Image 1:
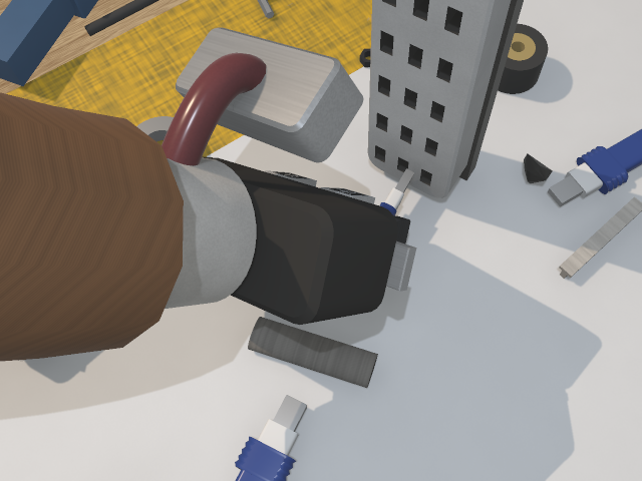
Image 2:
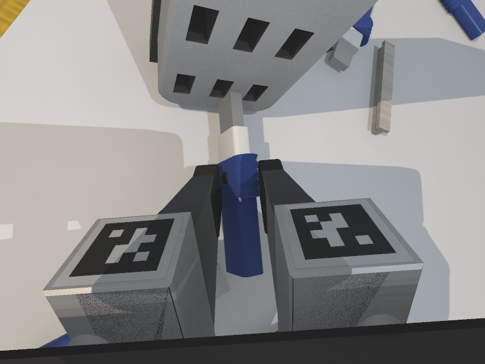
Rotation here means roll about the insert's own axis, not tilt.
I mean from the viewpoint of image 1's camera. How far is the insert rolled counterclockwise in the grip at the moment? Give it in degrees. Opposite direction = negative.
-31
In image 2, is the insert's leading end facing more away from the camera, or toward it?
Away
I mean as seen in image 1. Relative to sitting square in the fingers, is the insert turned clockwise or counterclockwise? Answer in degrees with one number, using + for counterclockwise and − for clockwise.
-31
